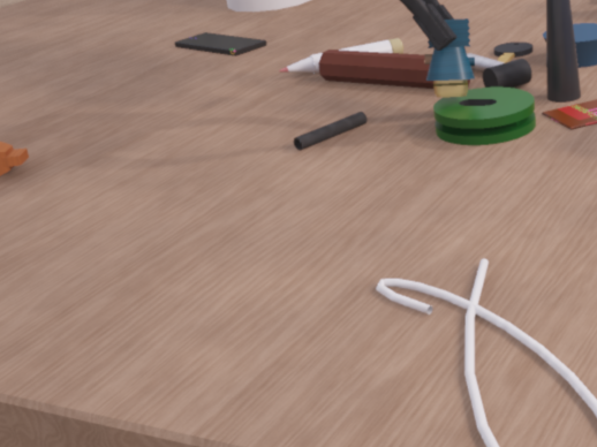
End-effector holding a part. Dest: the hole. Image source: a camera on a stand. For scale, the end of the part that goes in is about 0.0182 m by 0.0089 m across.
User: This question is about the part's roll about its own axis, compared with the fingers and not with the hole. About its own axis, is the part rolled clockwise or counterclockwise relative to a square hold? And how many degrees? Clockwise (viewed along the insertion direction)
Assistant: counterclockwise, 16°

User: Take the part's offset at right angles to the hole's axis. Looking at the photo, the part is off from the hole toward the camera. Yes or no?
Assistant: No

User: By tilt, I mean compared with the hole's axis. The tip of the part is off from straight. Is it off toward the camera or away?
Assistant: toward

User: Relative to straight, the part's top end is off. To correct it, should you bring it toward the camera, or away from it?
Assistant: toward

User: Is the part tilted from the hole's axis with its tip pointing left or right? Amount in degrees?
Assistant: left, 3°

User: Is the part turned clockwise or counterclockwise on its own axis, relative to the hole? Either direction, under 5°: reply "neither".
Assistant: counterclockwise
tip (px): (451, 96)
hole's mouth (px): (477, 102)
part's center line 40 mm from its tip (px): (448, 22)
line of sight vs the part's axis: 87°
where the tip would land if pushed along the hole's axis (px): (451, 102)
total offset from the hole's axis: 15 mm
